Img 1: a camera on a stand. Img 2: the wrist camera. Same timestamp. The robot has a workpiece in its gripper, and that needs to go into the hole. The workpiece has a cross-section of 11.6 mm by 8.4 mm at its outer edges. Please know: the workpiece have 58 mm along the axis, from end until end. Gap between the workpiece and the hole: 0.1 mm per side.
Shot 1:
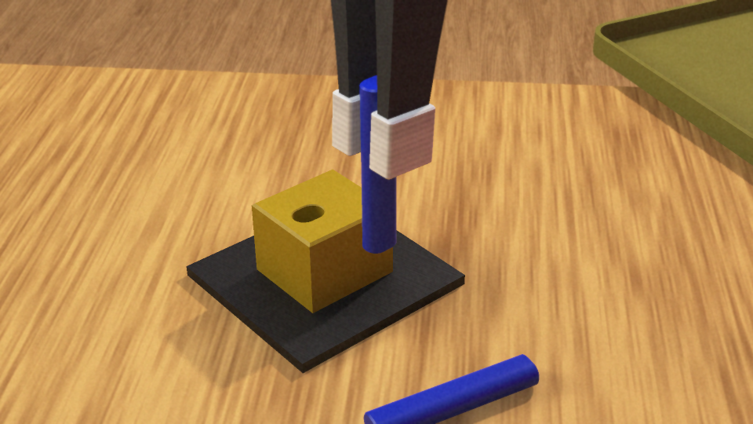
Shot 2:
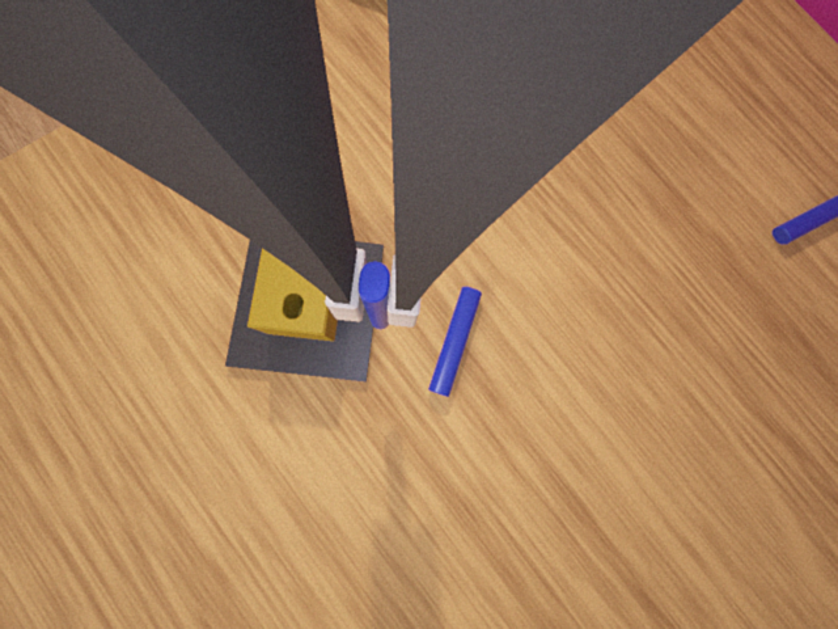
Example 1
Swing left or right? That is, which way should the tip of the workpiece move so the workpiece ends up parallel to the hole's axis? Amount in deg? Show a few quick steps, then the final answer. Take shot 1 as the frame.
Tip at (379, 244)
20 mm back along its center line: (379, 192)
If it were straight, that would be at (379, 192)
The difference has a component of 0.0 px left
At about 3.23 px/mm, that's 0.0 / 3.23 = 0.0 mm
Its tail end leans asin(0.0 / 20) = 0° that way
Answer: 0°
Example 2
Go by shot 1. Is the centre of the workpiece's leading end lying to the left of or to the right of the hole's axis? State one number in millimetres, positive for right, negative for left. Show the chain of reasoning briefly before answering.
Tip at (379, 244), hole at (308, 213)
Gap along the axis ≈ 8.4 mm
Pushed straight in, it lands at (379, 266)
Its miss has a component of 69.8 px right
Scale that way ≈ 2.98 px/mm
Offset = 69.8 / 2.98 = 23.4 mm
Answer: 23.4
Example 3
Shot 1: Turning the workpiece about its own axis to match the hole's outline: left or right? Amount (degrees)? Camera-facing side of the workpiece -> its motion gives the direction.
left, 1°
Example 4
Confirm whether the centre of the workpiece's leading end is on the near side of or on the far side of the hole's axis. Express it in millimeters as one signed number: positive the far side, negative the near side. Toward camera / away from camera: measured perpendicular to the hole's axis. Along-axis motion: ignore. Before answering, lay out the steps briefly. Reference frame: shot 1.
Shot 1: tip at (379, 244), hole at (308, 213)
Shot 2: tip at (381, 316), hole at (292, 306)
Let g be the gap along the axis, d the offset away from shot 1's camera, and s the offset to the right in shot 1
s ≈ 23.4 mm
In shot 1 it looks -11.3 mm out along the axis: 0.83 g + 0.56 d - 0.02 s = -11.3
In shot 2 it looks -31.0 mm out along the axis: 0.31 g + 0.94 d - 0.16 s = -31.0
Solving: g = 8.4 mm, d = -31.8 mm
Answer: -31.8
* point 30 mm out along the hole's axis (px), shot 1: (304, 138)
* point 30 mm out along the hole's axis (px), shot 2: (270, 290)
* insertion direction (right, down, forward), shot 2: [-0.07, 0.17, 0.98]
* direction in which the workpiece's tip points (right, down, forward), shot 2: [-0.07, 0.17, 0.98]
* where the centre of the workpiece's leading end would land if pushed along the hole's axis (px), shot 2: (381, 319)
